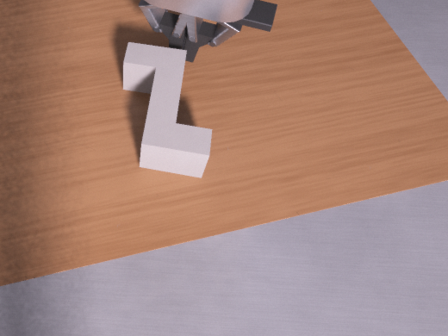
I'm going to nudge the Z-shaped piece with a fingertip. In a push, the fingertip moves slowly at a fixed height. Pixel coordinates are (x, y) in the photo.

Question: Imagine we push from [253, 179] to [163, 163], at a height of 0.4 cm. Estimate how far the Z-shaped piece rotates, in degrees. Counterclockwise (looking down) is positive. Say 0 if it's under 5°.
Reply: -43
